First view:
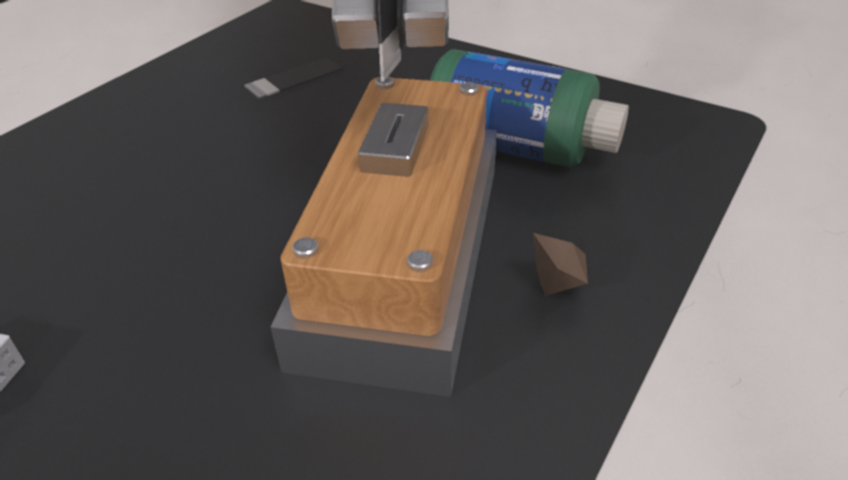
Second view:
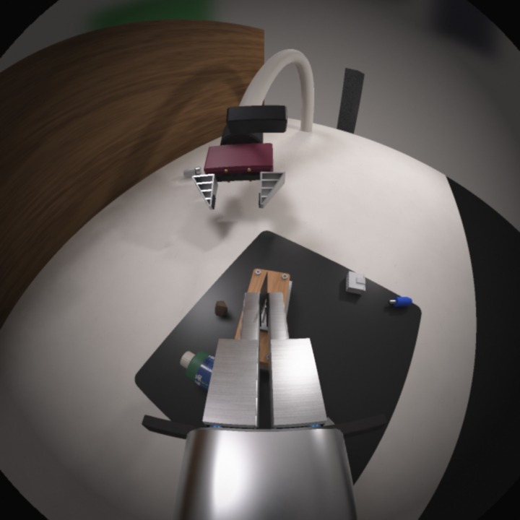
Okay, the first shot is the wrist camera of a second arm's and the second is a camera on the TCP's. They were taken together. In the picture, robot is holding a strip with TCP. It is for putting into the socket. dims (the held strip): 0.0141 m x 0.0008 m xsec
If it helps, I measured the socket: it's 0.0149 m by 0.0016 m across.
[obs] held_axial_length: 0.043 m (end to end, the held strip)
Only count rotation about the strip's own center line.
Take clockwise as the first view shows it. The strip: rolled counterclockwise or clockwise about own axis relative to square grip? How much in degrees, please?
clockwise, 18 degrees
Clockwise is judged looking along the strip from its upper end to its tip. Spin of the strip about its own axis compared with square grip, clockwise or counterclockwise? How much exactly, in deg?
clockwise, 18 degrees
